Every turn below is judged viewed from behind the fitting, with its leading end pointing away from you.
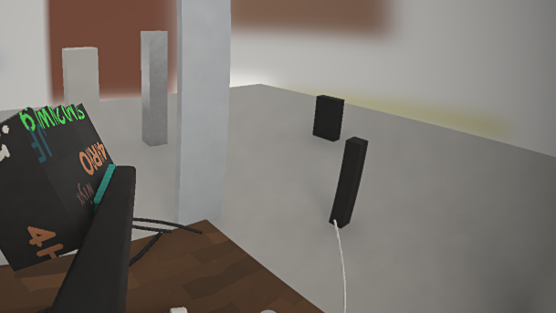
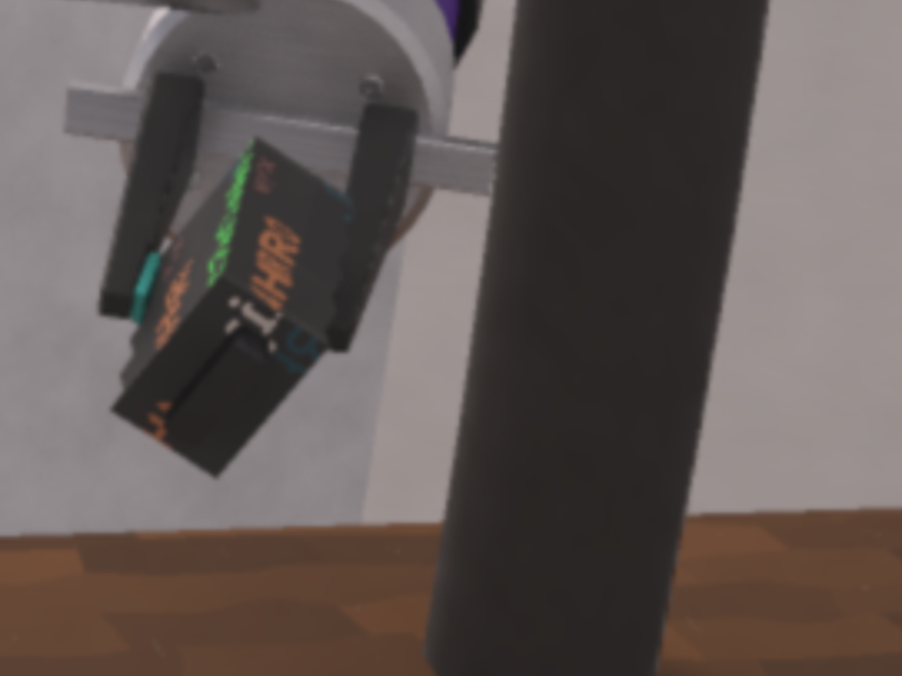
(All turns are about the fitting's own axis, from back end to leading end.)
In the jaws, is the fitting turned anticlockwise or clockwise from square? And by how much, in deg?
28° anticlockwise
